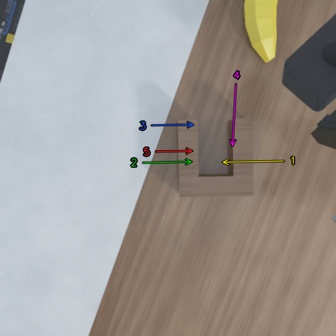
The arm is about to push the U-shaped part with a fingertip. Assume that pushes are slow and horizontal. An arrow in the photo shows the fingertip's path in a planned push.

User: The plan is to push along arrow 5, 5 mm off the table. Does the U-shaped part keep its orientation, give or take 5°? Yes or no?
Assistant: No
